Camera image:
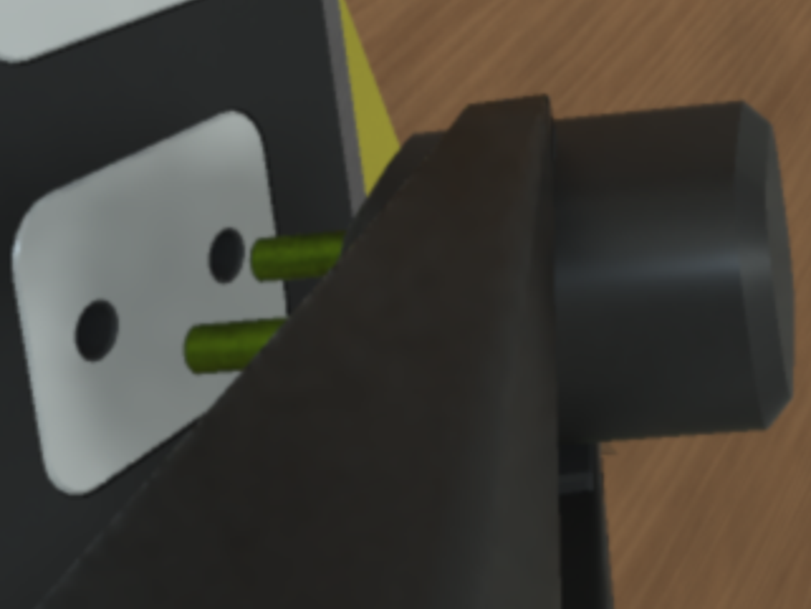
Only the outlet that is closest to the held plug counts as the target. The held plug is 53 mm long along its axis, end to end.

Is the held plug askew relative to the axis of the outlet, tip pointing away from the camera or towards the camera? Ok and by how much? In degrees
18° towards
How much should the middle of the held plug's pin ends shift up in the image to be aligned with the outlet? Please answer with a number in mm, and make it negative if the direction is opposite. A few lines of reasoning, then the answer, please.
Tip at (224, 302), outlet at (165, 291)
Gap along the axis ≈ 8.9 mm
Pushed straight in, it lands at (153, 295)
Its miss has a component of 5.7 px down in the image
Scale that way ≈ 10.6 px/mm
Offset = 5.7 / 10.6 = 0.5 mm
Answer: 0.5
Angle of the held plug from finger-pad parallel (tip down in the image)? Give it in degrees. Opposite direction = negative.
0
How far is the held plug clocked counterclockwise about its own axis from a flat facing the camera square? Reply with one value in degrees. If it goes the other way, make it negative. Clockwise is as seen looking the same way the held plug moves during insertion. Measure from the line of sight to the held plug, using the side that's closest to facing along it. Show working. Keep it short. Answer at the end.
Across its tip, its midline runs from (220, 282) to (228, 323)
Square to the camera, that would run from (224, 280) to (225, 325)
So it's rolled about 24° counterclockwise
Answer: 24
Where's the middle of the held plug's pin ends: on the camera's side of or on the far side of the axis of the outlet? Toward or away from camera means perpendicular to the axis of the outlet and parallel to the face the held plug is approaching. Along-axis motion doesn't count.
camera's side
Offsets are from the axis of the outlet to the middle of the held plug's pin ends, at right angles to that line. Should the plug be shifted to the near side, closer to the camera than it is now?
No
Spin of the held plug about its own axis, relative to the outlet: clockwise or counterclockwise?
counterclockwise
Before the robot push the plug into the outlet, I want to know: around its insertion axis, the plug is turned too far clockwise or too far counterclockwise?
Too far counterclockwise
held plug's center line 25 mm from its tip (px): (479, 280)
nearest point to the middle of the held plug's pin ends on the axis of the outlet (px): (235, 298)
